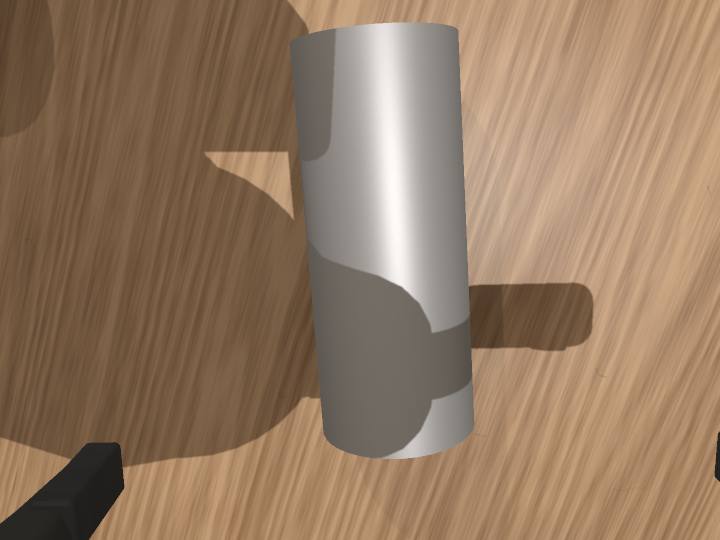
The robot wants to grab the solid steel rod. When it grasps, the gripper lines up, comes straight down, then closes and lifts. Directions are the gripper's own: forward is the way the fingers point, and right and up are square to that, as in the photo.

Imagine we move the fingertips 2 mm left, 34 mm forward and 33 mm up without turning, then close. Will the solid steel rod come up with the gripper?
No.
